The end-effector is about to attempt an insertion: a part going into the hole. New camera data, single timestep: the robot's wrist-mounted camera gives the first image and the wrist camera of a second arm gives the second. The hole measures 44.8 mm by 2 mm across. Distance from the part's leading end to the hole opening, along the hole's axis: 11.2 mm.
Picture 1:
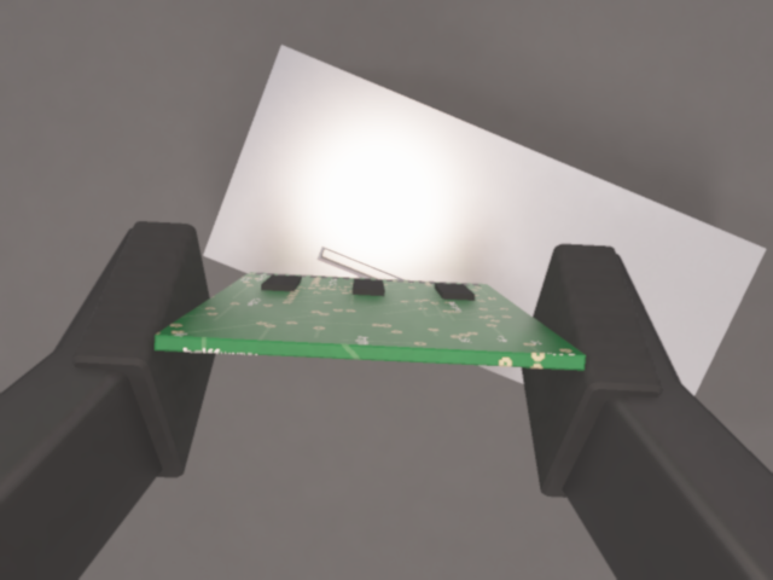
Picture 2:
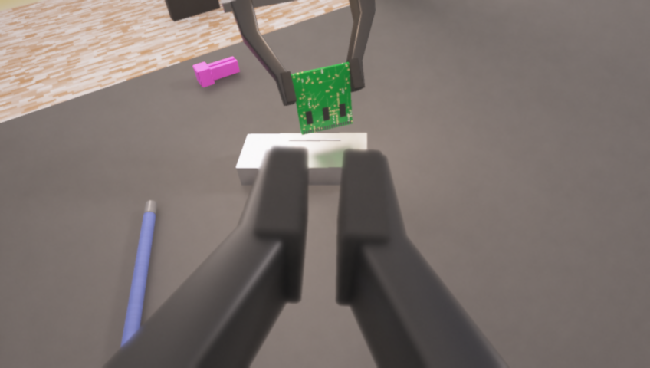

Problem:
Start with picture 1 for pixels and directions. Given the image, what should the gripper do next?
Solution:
Roll the part 19° clockwise, as seen from its tail end. Shift the part 11.0 mm to the right and 4.0 mm toward the bottom of the picture. Then slide it straight in.
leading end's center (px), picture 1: (368, 282)
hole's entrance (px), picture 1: (423, 294)
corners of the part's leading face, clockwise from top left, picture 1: (252, 272), (484, 283), (484, 292), (251, 280)
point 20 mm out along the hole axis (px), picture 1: (430, 311)
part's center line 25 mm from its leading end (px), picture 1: (369, 303)
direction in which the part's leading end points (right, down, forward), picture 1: [-0.02, -0.14, 0.99]
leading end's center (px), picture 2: (327, 129)
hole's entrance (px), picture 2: (314, 140)
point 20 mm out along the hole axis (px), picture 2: (312, 121)
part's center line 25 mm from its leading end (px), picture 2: (324, 103)
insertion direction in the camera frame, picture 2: [0.07, 0.72, 0.69]
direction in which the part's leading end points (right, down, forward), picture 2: [0.09, 0.72, 0.69]
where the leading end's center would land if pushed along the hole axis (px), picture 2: (328, 139)
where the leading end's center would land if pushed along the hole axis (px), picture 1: (369, 275)

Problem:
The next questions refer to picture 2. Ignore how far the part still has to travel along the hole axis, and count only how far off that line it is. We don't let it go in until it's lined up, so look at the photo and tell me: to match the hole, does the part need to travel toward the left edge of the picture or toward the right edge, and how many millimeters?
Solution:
Toward the left edge, 11.6 mm

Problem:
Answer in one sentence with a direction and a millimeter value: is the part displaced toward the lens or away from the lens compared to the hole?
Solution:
It is displaced 1.4 mm toward the lens.

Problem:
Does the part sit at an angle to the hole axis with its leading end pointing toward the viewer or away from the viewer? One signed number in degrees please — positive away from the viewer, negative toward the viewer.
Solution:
0
